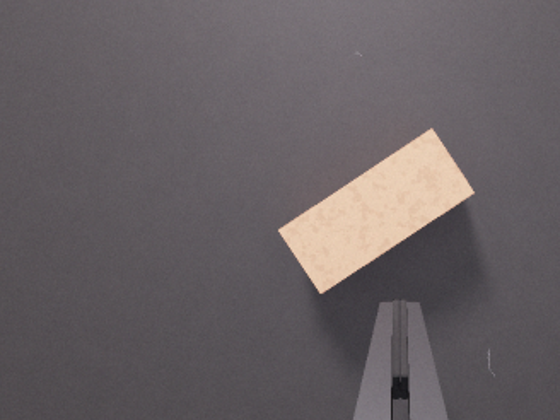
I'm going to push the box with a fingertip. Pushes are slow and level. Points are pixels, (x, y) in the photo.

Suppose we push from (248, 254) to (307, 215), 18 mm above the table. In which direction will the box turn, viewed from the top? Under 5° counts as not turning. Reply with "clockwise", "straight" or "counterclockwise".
clockwise

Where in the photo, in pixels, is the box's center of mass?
(378, 209)
